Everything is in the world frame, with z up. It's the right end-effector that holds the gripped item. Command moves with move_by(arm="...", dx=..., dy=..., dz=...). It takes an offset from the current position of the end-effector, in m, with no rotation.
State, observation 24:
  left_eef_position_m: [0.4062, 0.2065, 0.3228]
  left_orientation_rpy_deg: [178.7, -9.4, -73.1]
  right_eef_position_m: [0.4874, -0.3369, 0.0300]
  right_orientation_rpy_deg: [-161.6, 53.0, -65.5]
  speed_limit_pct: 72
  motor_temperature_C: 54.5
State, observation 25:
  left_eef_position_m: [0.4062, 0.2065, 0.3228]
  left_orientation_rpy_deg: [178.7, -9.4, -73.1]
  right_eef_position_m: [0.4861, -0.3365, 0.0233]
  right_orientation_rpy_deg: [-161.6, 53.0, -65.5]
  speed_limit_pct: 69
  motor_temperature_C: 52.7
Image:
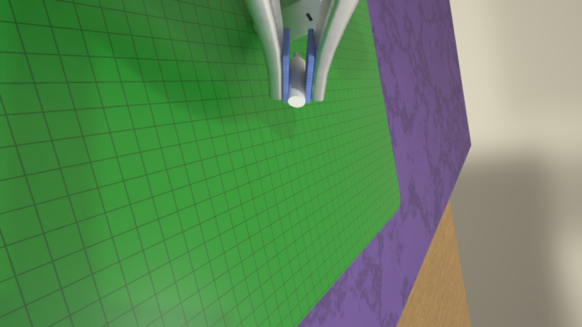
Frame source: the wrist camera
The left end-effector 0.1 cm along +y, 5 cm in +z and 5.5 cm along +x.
move_by(arm="left", dx=0.0550, dy=0.0010, dz=0.0500)
